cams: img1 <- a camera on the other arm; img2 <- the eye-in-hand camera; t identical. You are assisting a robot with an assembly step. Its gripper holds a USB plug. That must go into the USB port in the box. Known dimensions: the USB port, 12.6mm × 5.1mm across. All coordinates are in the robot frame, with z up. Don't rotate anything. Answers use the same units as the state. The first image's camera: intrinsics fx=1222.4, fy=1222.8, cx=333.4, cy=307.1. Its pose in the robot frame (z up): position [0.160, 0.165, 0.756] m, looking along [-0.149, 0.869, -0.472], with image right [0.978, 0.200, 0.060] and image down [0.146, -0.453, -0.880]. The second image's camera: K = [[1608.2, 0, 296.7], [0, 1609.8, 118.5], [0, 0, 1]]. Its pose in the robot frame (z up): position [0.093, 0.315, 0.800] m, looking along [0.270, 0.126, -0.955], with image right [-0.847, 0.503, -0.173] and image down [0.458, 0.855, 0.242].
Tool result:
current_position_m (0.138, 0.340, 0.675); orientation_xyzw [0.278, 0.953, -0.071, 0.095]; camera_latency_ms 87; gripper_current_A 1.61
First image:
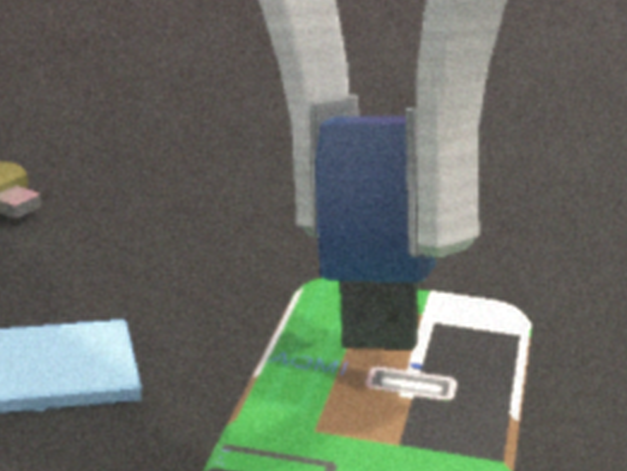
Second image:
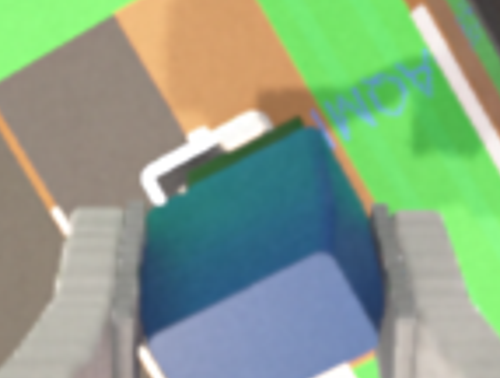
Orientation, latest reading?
[0.278, 0.953, -0.071, 0.095]
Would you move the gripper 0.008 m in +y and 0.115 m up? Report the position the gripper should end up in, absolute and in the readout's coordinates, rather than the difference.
(0.138, 0.348, 0.790)
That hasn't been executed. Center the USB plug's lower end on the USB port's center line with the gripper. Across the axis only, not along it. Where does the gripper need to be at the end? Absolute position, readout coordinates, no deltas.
(0.144, 0.340, 0.675)
